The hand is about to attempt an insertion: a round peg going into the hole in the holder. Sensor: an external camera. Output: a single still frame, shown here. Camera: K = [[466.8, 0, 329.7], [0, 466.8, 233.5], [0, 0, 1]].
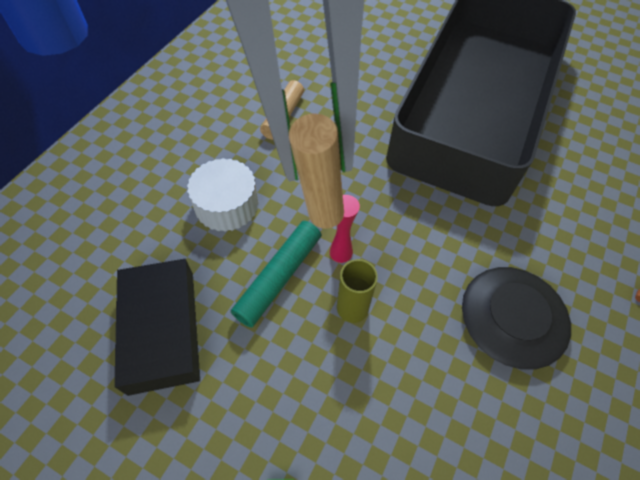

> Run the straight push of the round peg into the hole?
Not yet. Tilt the round peg's rear end 5° right and 8° to the far side, pivoting on its tip. Shift the round peg 23.5 mm right and 11.9 mm to the far side. Then slide it straight in.
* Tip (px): (326, 212)
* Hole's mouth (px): (358, 275)
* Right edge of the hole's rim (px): (375, 277)
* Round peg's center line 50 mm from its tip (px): (317, 158)
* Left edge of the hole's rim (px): (342, 273)
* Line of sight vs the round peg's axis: 27°
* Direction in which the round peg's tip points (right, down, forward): [0.07, 0.40, 0.91]
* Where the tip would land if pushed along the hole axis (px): (322, 287)
